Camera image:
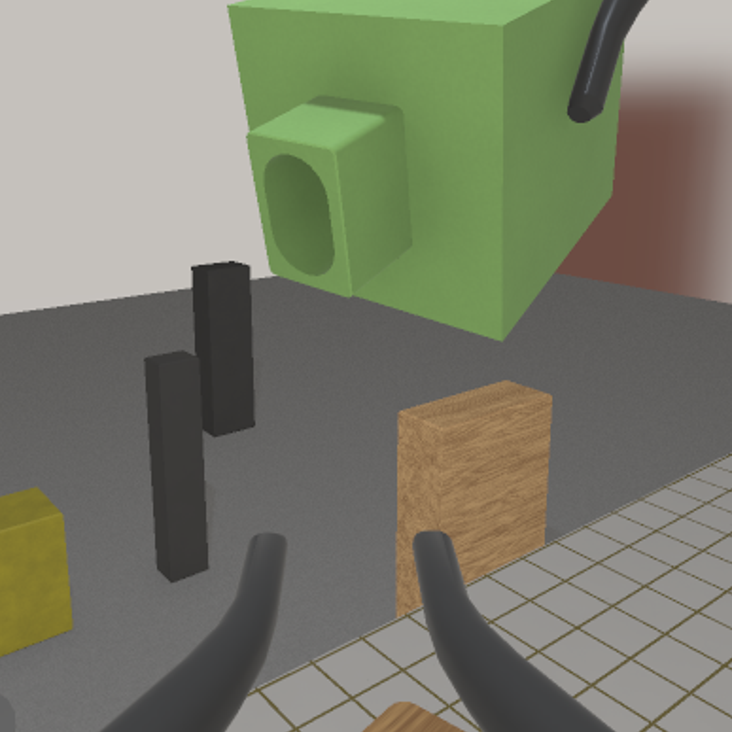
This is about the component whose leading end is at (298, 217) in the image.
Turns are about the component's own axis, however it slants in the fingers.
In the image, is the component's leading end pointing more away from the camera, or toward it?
Toward
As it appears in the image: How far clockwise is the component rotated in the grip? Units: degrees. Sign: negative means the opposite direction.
15
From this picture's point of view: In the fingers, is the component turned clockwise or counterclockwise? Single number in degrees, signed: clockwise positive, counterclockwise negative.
15
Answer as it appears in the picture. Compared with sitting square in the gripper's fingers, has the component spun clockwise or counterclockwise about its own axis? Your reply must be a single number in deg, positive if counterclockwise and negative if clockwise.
-15
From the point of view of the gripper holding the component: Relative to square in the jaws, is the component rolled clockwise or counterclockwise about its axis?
Counterclockwise
